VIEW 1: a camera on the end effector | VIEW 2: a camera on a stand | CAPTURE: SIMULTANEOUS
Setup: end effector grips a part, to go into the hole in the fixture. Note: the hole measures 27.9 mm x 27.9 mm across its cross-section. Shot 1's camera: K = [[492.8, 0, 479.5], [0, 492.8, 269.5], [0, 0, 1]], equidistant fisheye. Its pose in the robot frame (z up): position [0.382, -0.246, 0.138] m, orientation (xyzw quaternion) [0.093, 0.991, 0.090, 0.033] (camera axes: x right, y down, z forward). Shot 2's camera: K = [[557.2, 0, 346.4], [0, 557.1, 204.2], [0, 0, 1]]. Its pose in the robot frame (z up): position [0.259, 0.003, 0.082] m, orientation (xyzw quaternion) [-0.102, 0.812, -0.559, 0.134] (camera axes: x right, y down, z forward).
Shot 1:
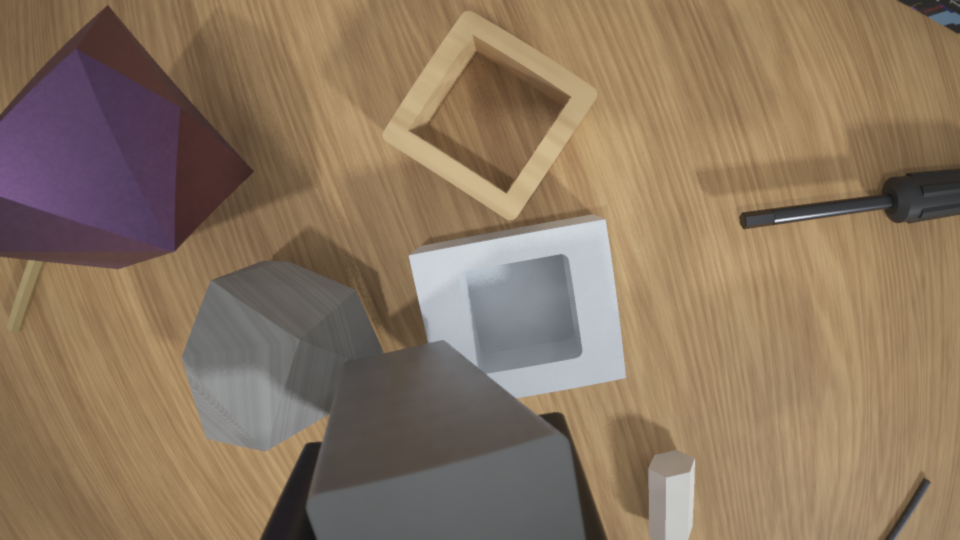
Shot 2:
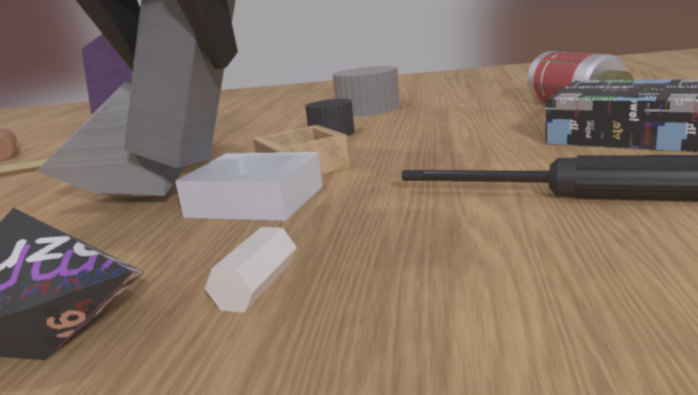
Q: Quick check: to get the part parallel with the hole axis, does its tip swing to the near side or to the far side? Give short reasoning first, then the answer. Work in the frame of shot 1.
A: Tip at [406, 402]
50 mm back along its center line: [432, 481]
If it were straight, that would be at [352, 530]
The difference has a component of 56.9 px to the near side
At about 4.63 px/mm, that's 56.9 / 4.63 = 12.3 mm
Its rear end leans asin(12.3 / 50) = 14° that way, so its tip points to the far side
=> Near side

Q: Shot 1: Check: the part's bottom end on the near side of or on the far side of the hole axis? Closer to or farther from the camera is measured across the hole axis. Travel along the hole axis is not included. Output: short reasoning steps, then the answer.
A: Shot 1: tip at [406, 402], hole at [522, 316]
Shot 2: tip at [168, 154], hole at [251, 165]
Let g be the gap along the axis, d the offset away from shot 1's camera, and s the offset to the right in shot 1
s ≈ -23.8 mm
In shot 1 it looks 18.3 mm out along the axis: 0.28 g + 0.9 d + 0.33 s = 18.3
In shot 2 it looks 10.4 mm out along the axis: 0.97 g - 0.15 d - 0.2 s = 10.4
Solving: g = 9.8 mm, d = 26.0 mm
=> Far side

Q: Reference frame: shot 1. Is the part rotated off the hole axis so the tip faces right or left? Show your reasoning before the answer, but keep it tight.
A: Tip at [406, 402]
50 mm back along its center line: [432, 481]
If it were straight, that would be at [352, 530]
The difference has a component of 70.0 px right
At about 6.3 px/mm, that's 70.0 / 6.3 = 11.1 mm
Its rear end leans asin(11.1 / 50) = 13° that way, so its tip points left
=> Left

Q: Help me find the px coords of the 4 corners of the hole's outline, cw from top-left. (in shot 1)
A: [457, 272], [567, 252], [583, 356], [478, 375]

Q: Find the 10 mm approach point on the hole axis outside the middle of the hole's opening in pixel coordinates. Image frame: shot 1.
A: [523, 327]

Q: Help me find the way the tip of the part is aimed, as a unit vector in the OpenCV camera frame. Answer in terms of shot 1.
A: [-0.22, 0.01, 0.97]

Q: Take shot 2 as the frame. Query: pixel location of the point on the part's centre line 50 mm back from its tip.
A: [184, 39]

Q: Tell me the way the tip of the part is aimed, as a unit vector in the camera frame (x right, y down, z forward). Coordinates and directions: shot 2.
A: [-0.23, 0.93, 0.30]

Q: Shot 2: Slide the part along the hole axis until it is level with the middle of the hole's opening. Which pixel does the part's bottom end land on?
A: [172, 175]

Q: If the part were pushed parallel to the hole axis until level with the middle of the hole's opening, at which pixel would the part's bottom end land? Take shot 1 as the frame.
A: [413, 386]
